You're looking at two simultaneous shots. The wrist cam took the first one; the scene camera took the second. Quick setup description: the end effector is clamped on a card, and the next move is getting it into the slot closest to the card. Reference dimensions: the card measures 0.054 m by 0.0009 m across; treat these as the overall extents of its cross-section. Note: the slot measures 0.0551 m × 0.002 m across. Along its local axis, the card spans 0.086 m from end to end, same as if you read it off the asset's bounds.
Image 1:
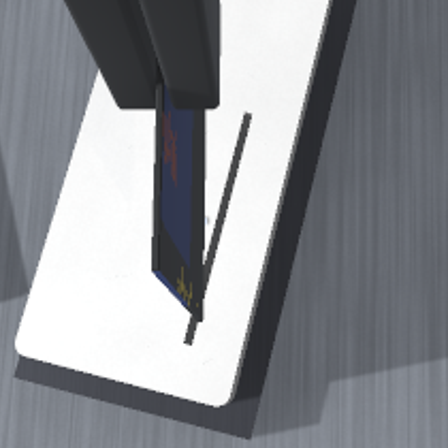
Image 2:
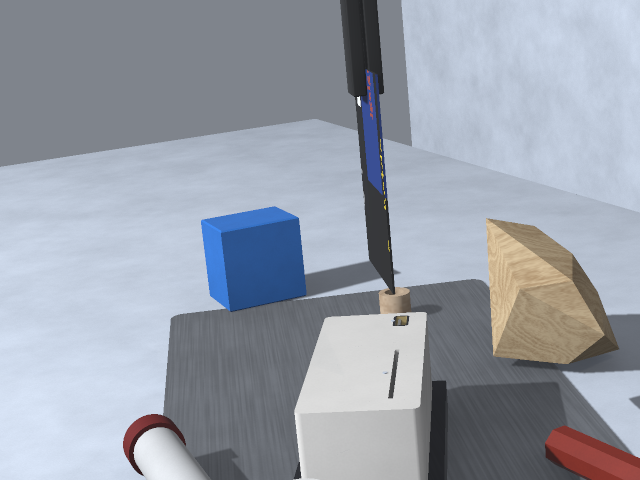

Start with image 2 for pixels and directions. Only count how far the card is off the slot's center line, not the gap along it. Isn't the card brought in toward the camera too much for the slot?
No
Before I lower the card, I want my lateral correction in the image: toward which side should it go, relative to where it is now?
The right.
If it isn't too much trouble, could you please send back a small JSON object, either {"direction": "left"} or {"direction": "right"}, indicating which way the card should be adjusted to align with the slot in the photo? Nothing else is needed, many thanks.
{"direction": "right"}
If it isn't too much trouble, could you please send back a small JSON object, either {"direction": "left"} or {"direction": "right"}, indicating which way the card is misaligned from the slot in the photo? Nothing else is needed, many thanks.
{"direction": "left"}
